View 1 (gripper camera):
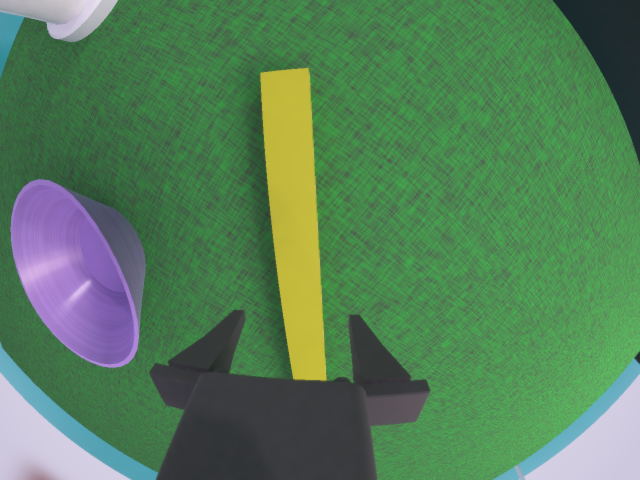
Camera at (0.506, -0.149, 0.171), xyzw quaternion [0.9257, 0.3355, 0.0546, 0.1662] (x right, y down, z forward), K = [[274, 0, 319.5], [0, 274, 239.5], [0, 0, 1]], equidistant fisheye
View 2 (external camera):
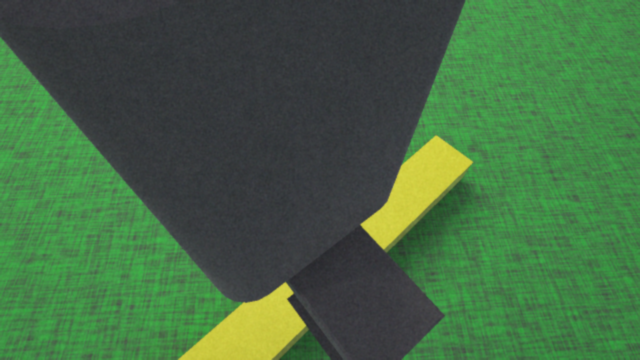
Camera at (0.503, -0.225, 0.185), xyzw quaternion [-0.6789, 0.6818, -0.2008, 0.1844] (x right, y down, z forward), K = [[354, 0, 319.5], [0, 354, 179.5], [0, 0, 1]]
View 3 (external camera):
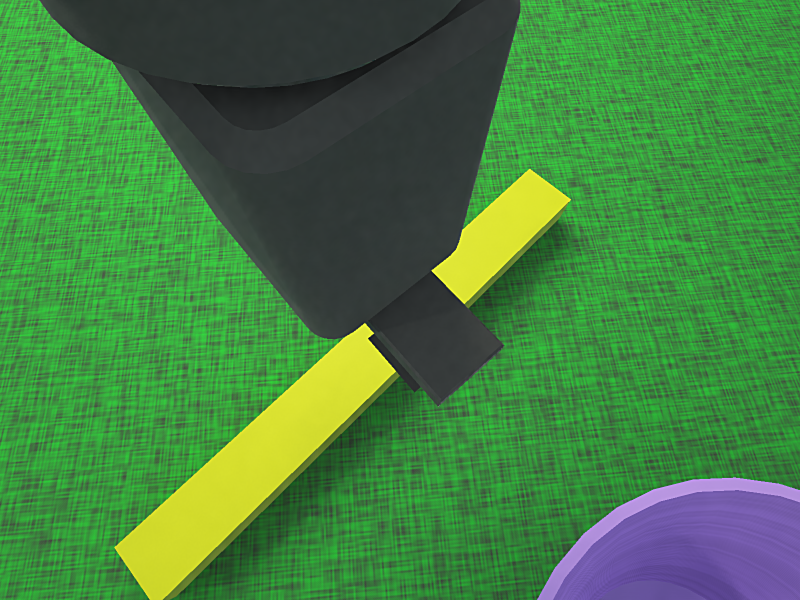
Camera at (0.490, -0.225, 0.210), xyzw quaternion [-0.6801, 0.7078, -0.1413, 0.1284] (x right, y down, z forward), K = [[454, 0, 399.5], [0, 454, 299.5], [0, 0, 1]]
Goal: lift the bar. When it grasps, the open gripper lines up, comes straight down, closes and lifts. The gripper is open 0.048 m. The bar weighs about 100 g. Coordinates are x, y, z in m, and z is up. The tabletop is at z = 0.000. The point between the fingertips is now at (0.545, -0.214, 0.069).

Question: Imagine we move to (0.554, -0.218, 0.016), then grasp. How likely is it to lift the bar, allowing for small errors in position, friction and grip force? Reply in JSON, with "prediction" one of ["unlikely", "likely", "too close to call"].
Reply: {"prediction": "too close to call"}

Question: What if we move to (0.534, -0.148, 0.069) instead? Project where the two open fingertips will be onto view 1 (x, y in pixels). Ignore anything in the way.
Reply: (317, 188) and (438, 194)

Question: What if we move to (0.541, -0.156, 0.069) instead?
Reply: (318, 216) and (436, 220)

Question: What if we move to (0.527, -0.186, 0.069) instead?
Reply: (245, 250) and (362, 253)

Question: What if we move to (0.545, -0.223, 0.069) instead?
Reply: (236, 325) and (336, 330)
